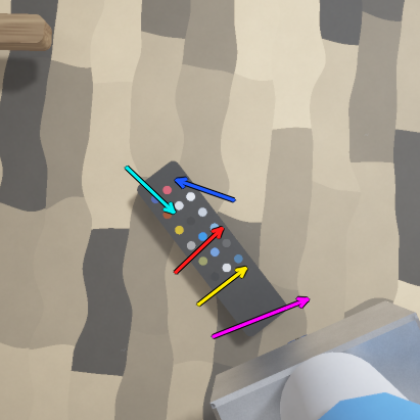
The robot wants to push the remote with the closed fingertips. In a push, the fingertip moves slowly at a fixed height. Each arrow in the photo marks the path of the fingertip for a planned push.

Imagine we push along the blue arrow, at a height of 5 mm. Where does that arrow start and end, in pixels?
From (233, 200) to (176, 180)

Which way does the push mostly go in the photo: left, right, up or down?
left

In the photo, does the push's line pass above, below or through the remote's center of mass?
Above it

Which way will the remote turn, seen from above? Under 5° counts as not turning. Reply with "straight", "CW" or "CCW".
CCW
